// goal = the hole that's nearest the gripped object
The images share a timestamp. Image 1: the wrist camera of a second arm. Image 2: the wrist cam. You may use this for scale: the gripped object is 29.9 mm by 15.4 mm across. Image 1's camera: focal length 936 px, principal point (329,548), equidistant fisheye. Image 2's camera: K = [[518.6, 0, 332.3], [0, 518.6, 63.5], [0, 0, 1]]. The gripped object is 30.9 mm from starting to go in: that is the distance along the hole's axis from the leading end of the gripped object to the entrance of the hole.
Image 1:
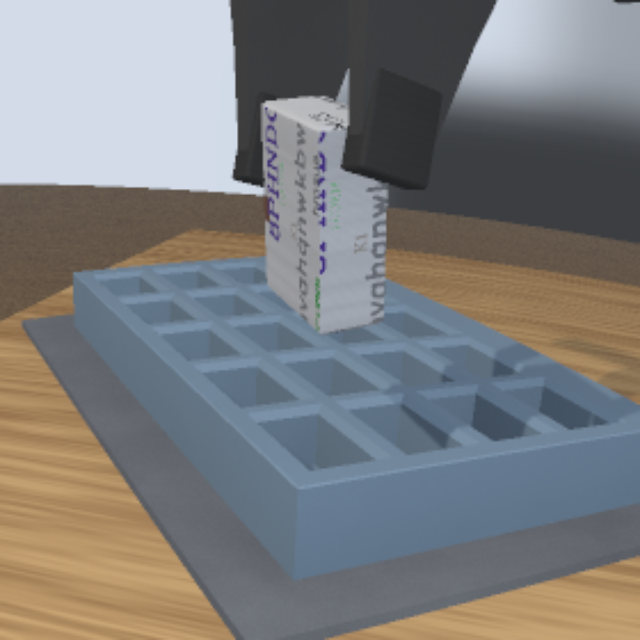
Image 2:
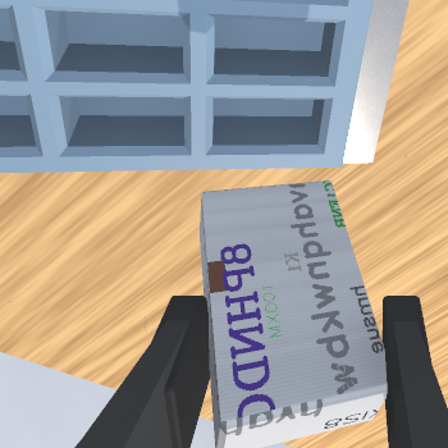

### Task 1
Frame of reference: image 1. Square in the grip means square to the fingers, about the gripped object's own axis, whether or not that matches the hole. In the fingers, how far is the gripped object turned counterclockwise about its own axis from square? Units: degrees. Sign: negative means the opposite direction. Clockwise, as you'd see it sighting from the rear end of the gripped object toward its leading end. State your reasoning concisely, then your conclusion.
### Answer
Across its leading end, its midline runs from (296,311) to (349,300)
Square in the fingers, that would run from (299,313) to (345,298)
So it's rolled about 13° clockwise
Answer: -13

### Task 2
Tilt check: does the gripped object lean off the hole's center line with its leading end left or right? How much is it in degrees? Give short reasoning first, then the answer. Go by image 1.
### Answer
Leading end at (323,305)
30 mm back along its center line: (322,181)
If it were straight, that would be at (331,177)
The difference has a component of 8.3 px left
At about 4.61 px/mm, that's 8.3 / 4.61 = 1.8 mm
Its rear end leans asin(1.8 / 30) = 3° that way, so its leading end points right
Answer: Right, 3°

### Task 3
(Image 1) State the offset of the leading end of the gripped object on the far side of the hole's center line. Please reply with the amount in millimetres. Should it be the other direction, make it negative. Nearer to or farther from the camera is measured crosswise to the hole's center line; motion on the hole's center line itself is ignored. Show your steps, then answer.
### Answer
Image 1: leading end at (323,305), hole at (316,434)
Image 2: leading end at (264,203), hole at (268,126)
Let g be the gap along the axis, d the offset away from image 1's camera, and s the offset to the right in image 1
s ≈ -0.3 mm
In image 1 it looks 29.7 mm out along the axis: 0.92 g + 0.39 d = 29.7
In image 2 it looks -2.7 mm across the axis (right is positive): -0.81 d + 0.59 s = -2.7
Solving: g = 31.0 mm, d = 3.1 mm
Answer: +3.1

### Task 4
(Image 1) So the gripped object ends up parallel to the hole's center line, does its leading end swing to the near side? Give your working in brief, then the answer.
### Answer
If it were straight, the gripped object would be seen about 75° from end-on
It's seen about 66° from end-on
Its rear end leans 75 - 66 = 9° to the near side, so its leading end points to the far side
Answer: Yes
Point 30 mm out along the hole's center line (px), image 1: (323,313)
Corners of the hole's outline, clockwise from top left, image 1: (257,415), (318,406), (380,455), (314,466)
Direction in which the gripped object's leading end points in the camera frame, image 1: [0.00, 0.78, 0.63]
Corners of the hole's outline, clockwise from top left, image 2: (213,102), (325,103), (318,149), (212,149)
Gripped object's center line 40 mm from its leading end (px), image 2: (299,385)
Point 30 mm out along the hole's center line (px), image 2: (276,204)
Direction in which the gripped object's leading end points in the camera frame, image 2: [-0.25, -0.63, 0.74]
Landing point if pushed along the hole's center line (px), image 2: (258,123)
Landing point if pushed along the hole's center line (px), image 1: (315,429)
